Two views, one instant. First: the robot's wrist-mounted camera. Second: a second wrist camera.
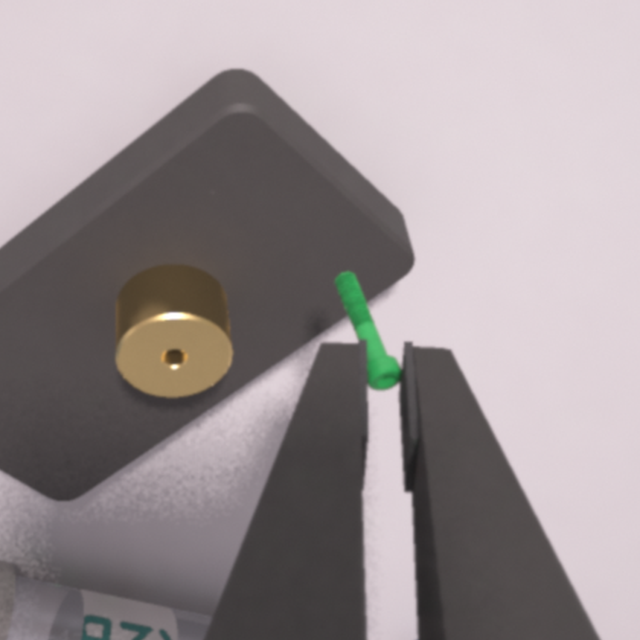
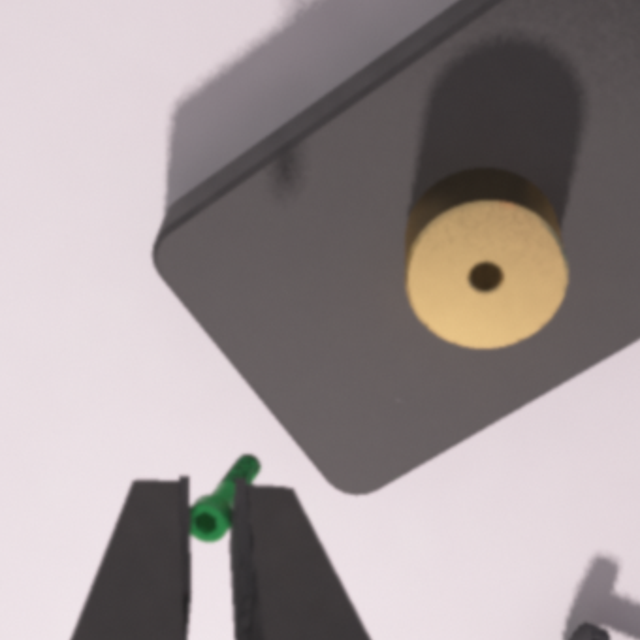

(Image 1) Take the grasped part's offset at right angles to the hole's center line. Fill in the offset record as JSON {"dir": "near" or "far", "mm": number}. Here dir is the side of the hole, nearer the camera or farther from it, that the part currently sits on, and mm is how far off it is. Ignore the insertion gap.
{"dir": "near", "mm": 19.6}
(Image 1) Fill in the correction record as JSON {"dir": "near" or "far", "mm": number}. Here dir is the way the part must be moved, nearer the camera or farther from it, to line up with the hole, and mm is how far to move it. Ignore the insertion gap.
{"dir": "far", "mm": 19.6}
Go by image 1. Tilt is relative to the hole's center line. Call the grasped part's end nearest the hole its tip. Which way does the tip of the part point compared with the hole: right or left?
Left
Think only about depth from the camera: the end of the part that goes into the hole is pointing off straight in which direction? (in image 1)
Toward the camera
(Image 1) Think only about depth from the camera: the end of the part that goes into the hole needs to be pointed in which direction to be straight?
Away from the camera
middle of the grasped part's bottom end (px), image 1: (344, 279)
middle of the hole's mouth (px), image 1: (174, 358)
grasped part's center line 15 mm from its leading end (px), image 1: (380, 365)
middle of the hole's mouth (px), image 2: (485, 277)
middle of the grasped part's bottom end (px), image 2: (249, 465)
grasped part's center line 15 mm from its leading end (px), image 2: (212, 513)
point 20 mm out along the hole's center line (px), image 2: (495, 356)
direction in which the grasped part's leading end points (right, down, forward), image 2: [0.33, -0.28, 0.90]
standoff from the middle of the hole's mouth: 8.8 mm
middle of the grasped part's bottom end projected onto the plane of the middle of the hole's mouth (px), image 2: (255, 428)
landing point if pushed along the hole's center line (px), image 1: (336, 238)
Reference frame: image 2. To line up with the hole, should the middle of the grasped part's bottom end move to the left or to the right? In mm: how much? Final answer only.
right, 24.9 mm
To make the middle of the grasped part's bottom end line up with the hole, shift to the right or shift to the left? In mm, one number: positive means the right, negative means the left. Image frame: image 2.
24.9
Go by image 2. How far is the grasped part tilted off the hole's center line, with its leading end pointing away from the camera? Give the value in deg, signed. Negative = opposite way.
9
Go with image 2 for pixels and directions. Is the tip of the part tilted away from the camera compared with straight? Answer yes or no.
yes
